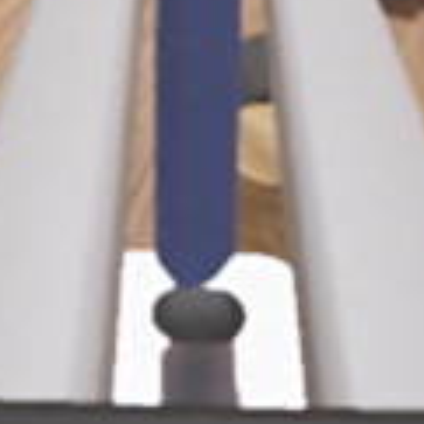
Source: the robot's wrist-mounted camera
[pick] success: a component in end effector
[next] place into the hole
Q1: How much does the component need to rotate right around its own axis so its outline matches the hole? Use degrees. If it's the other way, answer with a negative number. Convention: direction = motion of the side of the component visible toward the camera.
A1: -17
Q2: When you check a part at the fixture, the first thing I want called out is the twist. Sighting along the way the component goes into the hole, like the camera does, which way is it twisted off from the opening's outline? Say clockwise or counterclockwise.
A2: counterclockwise
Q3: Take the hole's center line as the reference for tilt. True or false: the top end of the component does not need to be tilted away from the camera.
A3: True
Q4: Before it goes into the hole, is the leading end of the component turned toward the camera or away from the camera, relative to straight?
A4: toward
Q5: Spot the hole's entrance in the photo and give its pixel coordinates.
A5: (198, 313)
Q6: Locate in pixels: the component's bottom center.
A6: (195, 275)
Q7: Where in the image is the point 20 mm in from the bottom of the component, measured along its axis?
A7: (196, 166)
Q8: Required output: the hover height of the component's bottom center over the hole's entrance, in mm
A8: 8.0 mm
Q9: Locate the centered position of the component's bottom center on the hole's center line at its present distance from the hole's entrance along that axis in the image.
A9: (198, 275)
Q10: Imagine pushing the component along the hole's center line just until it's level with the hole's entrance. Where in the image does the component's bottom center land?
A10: (195, 313)
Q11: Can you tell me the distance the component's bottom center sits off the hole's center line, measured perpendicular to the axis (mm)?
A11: 0.5 mm
